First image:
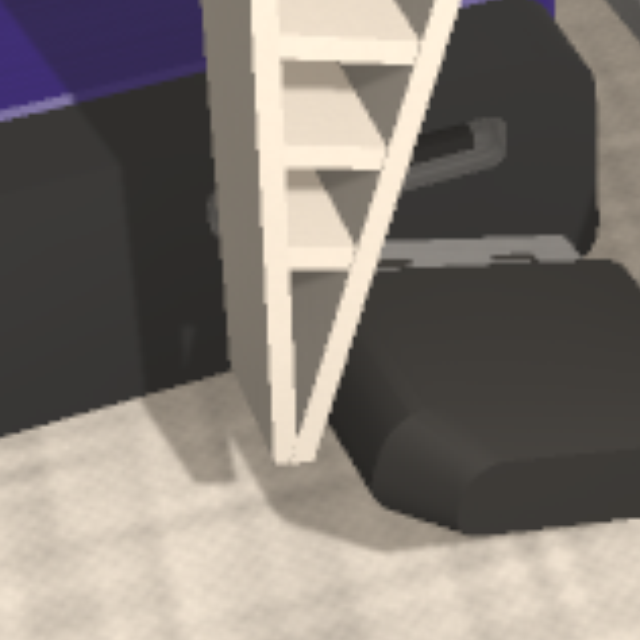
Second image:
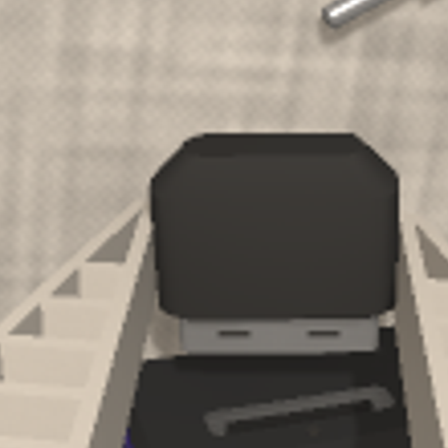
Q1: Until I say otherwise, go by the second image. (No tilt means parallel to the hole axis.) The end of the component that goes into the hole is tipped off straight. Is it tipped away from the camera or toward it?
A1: away

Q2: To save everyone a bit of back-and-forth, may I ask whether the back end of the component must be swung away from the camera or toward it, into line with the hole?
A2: Away

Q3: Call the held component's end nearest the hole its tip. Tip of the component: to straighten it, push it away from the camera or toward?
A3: Toward

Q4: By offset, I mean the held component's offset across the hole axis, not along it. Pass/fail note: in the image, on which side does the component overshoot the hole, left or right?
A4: Left

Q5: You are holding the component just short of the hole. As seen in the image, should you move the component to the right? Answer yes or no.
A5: Yes

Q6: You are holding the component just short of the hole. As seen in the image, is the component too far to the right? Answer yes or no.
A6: No

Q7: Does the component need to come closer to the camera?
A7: Yes.

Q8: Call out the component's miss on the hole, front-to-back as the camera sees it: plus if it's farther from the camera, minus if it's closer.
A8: +2.4 mm

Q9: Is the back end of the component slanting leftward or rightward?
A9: It slants leftward.

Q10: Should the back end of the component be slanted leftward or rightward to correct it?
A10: It should be slanted rightward.

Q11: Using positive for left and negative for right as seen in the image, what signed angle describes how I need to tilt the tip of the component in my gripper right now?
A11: 4°

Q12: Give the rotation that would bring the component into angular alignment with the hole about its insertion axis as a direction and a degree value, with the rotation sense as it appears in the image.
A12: anticlockwise 19 deg

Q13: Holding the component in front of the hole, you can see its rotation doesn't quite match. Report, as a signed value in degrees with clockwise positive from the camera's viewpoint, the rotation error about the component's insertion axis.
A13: +19 degrees
